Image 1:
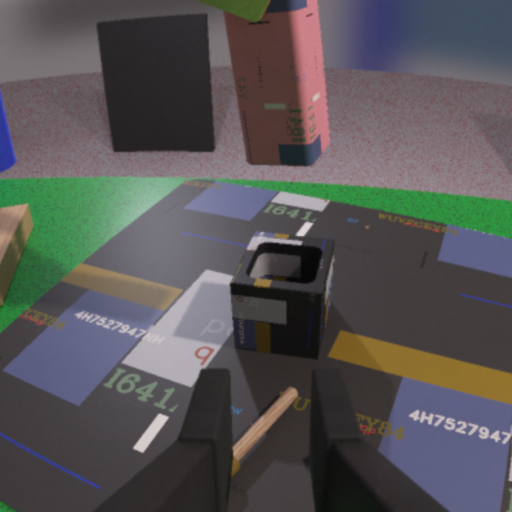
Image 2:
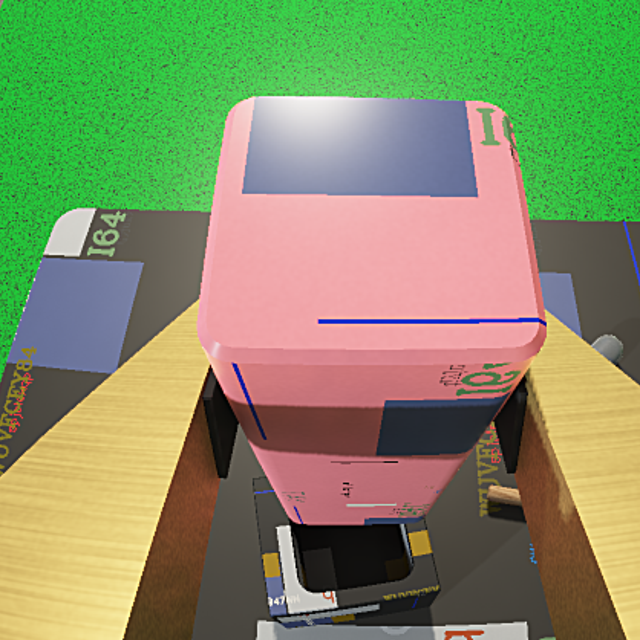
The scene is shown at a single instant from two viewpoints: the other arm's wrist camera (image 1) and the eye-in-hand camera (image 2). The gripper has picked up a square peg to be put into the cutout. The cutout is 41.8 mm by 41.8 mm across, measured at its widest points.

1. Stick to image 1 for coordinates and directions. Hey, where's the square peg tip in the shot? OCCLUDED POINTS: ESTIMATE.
(289, 153)
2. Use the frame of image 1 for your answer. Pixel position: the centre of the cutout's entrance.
(285, 261)
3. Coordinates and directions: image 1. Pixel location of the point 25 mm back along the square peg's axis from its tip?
(284, 108)
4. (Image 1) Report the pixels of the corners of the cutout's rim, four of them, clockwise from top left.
(260, 240), (324, 247), (314, 284), (243, 276)
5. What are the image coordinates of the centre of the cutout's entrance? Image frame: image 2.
(349, 532)
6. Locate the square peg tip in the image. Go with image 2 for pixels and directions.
(355, 458)
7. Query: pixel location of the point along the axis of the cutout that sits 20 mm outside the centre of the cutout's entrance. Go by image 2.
(347, 519)
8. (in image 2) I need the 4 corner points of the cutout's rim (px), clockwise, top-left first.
(284, 487), (395, 471), (417, 577), (300, 595)
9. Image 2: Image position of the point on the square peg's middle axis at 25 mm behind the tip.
(357, 433)
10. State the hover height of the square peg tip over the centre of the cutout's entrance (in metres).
0.0721 m
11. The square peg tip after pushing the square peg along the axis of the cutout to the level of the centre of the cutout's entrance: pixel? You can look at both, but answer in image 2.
(360, 522)
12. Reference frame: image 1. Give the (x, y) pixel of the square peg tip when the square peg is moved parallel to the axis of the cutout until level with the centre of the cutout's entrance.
(289, 266)
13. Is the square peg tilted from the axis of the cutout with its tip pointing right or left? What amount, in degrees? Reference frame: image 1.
Right, 6.2°
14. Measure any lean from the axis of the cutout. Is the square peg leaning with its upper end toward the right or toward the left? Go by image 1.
Its upper end is leaning toward the left.
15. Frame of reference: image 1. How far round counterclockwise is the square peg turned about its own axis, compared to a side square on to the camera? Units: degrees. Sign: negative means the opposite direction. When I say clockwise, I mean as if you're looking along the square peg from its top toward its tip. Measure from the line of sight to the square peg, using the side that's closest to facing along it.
-21.5
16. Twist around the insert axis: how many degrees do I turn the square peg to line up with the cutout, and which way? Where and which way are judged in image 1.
8.4°, counterclockwise
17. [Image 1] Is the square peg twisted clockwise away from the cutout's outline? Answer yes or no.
Yes
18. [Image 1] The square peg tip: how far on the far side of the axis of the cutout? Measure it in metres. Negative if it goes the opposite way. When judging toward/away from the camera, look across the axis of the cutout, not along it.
-0.0053
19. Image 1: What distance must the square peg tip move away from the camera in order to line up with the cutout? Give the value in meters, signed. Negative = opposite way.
0.0053
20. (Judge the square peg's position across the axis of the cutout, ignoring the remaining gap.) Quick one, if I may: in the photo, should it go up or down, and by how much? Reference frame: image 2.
Down, 4.2 mm
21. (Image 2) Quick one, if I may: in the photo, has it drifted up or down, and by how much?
Up, 4.2 mm
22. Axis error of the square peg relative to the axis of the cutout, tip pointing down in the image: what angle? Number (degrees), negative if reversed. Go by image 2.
-5.8
